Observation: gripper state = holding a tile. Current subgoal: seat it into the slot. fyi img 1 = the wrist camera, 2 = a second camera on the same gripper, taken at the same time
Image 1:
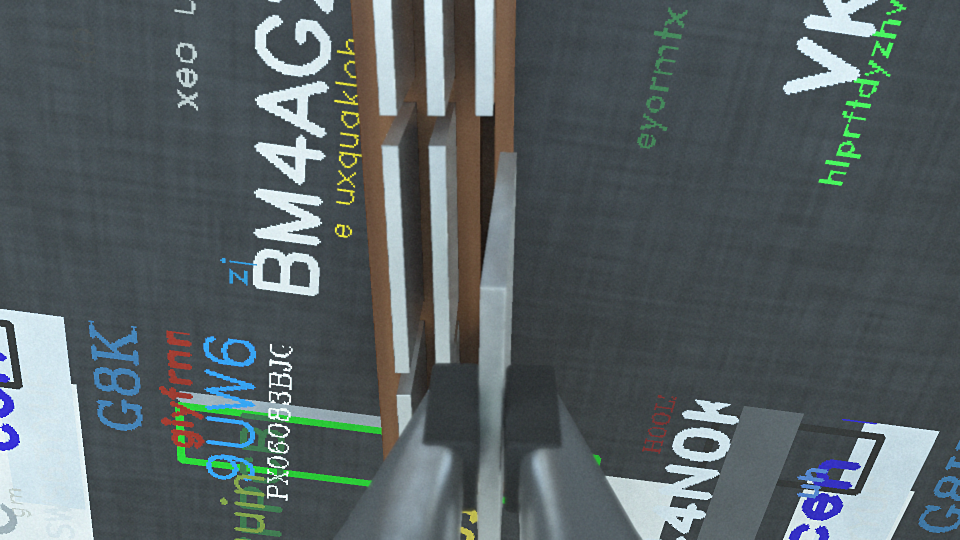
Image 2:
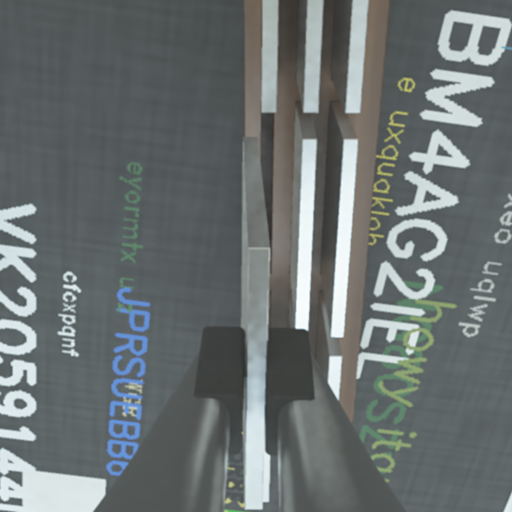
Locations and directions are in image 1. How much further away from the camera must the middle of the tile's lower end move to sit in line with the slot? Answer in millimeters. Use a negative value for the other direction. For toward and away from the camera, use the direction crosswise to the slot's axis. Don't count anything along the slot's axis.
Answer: -1
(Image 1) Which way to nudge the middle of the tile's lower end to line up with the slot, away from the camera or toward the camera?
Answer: Toward
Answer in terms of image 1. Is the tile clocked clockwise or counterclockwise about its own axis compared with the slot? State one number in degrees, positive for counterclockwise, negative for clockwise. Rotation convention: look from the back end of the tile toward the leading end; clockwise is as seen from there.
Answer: -1
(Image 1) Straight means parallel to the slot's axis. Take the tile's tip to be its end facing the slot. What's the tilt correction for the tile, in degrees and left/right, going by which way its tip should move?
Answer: 2° left
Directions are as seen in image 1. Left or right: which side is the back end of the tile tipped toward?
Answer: Left
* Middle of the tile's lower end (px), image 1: [505, 274]
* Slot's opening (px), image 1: [487, 208]
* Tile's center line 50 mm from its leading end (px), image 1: [495, 385]
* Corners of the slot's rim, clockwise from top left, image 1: [479, 102], [494, 102], [493, 302], [480, 302]
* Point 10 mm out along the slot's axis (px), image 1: [486, 221]
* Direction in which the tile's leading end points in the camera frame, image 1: [0.07, -0.44, 0.89]
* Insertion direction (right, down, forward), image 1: [0.03, -0.44, 0.90]
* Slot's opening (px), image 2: [266, 192]
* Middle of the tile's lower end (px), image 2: [248, 243]
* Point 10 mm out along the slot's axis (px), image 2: [266, 203]
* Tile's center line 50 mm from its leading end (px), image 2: [253, 337]
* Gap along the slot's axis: 43 mm
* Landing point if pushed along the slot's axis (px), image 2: [251, 190]
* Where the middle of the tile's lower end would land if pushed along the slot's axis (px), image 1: [504, 211]
